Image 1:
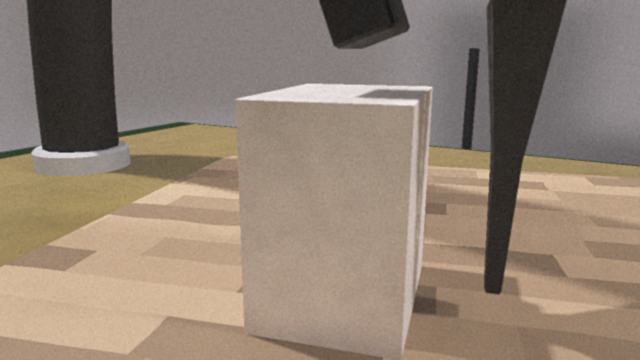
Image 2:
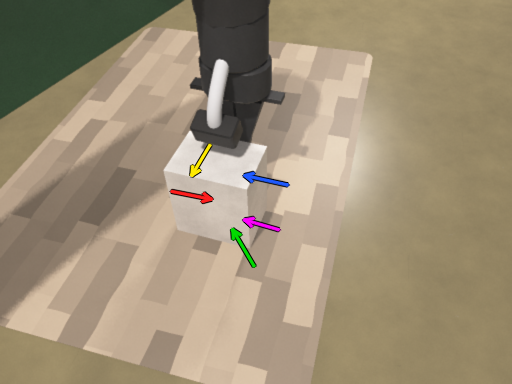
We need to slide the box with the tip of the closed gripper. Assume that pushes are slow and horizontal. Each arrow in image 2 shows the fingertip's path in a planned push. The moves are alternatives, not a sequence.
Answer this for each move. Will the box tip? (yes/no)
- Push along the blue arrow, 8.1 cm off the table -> no
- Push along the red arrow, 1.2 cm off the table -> no
